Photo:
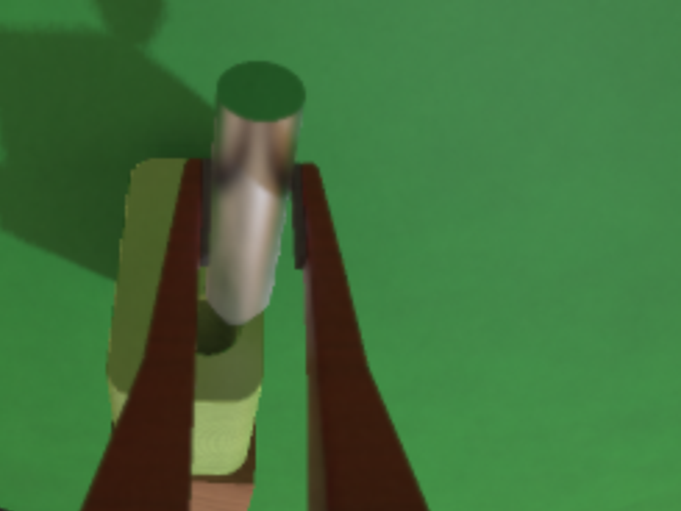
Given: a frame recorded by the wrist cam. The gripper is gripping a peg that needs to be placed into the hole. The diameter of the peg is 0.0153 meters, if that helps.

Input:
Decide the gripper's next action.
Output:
Move the peg 6.6 mm to the left. Then guide it straight in.
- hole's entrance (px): (206, 324)
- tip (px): (235, 310)
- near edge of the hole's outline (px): (203, 352)
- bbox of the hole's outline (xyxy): [174, 297, 238, 353]
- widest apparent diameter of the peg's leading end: 34 px
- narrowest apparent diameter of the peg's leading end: 28 px
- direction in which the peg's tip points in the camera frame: [0.00, 0.61, 0.79]
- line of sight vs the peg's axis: 32°
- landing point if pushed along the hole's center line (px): (233, 326)
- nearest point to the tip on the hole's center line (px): (207, 309)
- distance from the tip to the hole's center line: 6.6 mm
